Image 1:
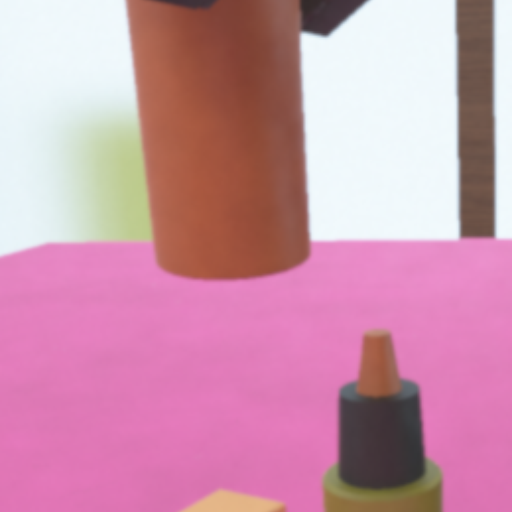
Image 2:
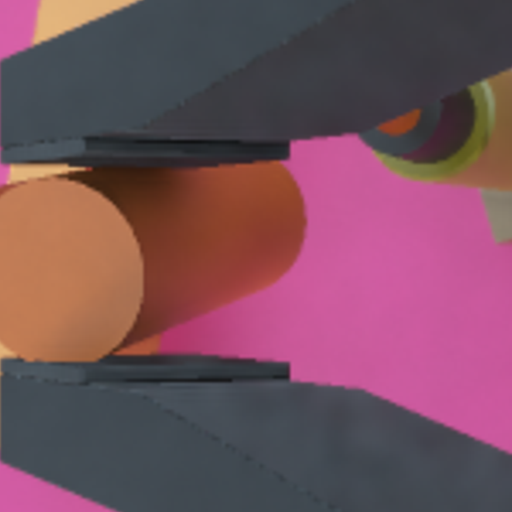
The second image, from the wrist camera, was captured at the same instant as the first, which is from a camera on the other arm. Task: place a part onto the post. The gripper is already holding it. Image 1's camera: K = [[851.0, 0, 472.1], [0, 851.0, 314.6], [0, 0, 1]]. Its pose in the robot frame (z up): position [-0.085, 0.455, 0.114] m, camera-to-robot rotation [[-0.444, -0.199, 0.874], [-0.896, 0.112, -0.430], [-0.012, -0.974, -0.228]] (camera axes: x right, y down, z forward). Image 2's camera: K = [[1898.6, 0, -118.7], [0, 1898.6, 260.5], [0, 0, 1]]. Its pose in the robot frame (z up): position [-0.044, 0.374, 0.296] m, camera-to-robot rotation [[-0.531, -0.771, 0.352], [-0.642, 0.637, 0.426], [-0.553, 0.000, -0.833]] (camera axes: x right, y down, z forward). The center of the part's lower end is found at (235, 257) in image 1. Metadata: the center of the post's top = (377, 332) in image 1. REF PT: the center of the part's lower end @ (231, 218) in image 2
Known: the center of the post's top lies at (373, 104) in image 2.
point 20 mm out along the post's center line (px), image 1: (371, 175)
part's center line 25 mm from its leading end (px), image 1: (216, 27)
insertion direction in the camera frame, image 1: [0.01, 0.97, 0.23]
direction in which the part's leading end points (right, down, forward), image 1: [-0.02, 0.93, 0.36]
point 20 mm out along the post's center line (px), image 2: (308, 91)
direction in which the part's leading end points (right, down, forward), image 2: [0.50, -0.12, 0.86]
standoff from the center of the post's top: 11.5 mm
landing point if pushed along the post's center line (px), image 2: (271, 220)
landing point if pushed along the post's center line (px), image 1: (242, 354)

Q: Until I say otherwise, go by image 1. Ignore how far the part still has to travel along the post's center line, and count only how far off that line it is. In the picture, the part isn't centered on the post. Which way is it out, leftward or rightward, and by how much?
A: Leftward, 16.4 mm

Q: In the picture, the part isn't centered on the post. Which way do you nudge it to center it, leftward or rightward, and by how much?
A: Rightward, 16.4 mm

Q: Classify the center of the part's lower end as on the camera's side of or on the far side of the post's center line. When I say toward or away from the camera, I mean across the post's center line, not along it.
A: camera's side

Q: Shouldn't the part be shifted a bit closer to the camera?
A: No

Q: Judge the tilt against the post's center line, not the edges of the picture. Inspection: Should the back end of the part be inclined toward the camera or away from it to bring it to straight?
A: The back end should be inclined 8° away from the camera.

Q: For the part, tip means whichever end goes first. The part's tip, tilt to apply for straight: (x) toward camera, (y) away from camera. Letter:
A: x
